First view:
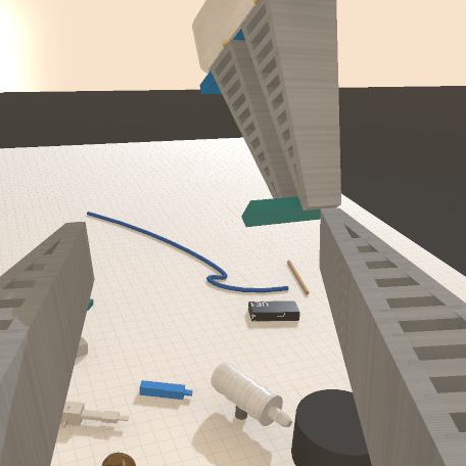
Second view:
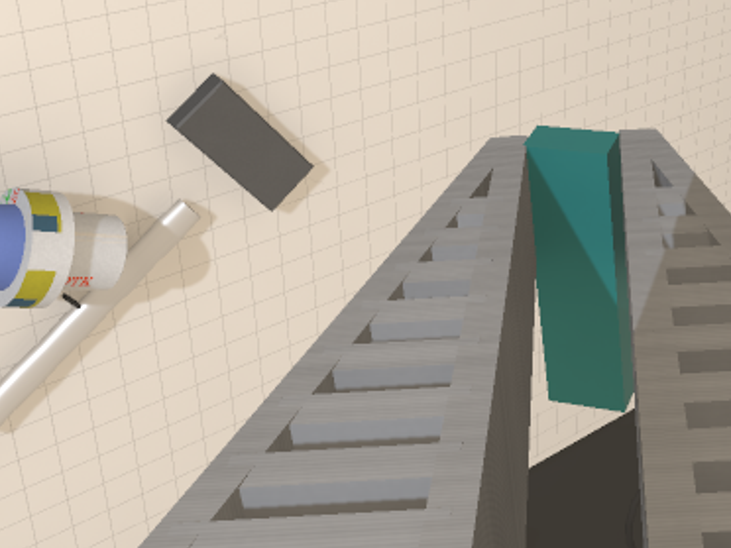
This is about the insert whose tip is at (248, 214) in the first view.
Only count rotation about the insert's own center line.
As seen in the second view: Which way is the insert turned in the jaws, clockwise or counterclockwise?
Clockwise
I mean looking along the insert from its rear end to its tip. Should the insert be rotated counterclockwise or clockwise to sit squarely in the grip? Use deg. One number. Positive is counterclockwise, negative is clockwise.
+18
